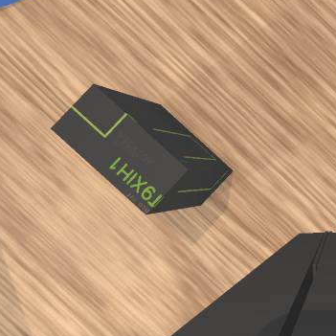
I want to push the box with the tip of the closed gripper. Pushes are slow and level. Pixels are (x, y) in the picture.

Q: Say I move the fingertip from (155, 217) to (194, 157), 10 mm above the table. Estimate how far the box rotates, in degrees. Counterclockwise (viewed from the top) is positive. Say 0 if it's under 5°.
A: 38
